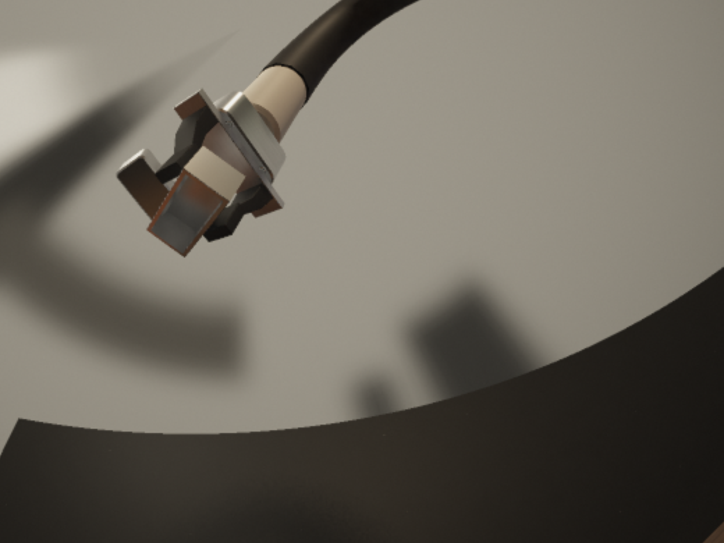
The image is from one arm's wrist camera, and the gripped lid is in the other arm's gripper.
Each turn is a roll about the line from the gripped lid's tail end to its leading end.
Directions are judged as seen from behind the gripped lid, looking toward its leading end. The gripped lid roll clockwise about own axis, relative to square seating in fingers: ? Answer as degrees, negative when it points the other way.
23
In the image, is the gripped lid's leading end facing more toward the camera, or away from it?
Toward
